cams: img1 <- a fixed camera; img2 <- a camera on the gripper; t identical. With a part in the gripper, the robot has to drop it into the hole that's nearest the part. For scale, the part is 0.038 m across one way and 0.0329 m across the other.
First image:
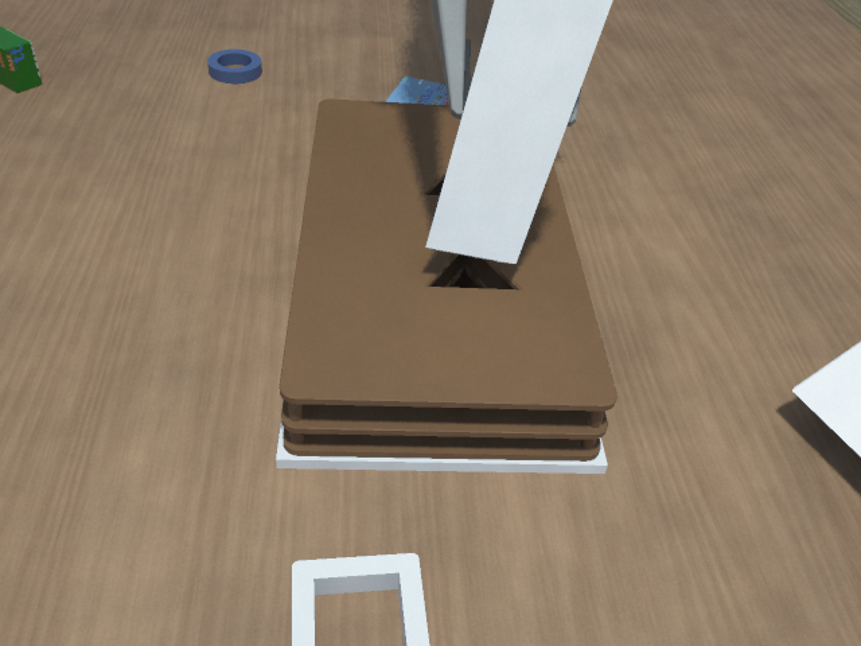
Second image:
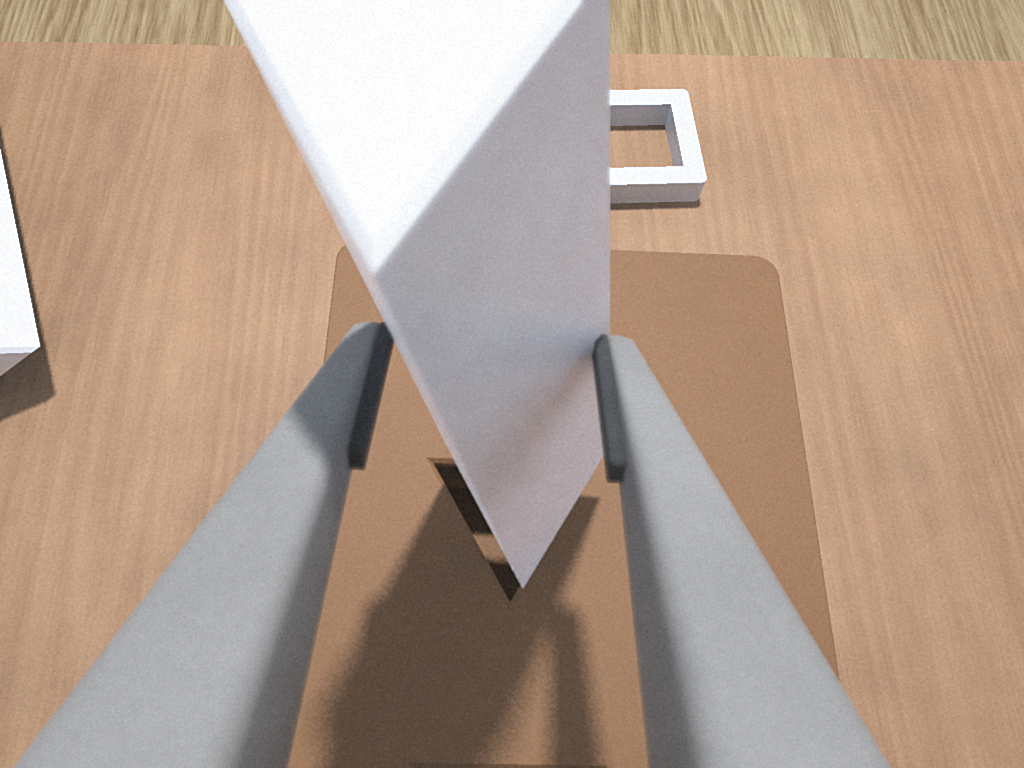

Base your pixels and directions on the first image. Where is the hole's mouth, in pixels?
(472, 269)
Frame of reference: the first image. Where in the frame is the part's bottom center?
(469, 242)
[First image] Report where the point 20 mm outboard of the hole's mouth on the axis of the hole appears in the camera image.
(477, 231)
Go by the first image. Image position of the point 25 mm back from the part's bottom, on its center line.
(485, 192)
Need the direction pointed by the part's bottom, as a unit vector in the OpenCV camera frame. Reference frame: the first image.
[-0.23, 0.75, 0.61]
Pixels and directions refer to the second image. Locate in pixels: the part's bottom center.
(526, 492)
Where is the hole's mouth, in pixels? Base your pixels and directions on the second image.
(511, 507)
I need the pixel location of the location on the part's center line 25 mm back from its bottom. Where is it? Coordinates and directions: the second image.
(515, 454)
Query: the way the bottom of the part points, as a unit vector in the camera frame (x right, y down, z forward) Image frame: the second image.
[0.10, 0.41, 0.91]
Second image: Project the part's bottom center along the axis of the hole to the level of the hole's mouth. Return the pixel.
(522, 510)
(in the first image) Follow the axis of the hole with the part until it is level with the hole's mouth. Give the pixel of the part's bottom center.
(465, 268)
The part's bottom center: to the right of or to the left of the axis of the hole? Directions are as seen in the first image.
left
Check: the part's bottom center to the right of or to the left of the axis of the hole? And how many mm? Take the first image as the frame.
left, 2.7 mm
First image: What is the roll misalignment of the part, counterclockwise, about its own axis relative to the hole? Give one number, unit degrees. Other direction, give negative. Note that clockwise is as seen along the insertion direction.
-2
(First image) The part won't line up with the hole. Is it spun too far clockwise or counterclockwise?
It's spun 2° too far clockwise.
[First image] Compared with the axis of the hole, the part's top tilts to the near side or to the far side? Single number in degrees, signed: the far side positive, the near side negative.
3
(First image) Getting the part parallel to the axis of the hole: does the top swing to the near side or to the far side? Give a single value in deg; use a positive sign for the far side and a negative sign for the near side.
-3
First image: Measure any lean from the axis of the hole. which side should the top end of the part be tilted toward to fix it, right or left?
left
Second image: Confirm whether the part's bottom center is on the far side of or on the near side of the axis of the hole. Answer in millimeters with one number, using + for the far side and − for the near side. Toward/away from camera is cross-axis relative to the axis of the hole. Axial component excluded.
-0.2
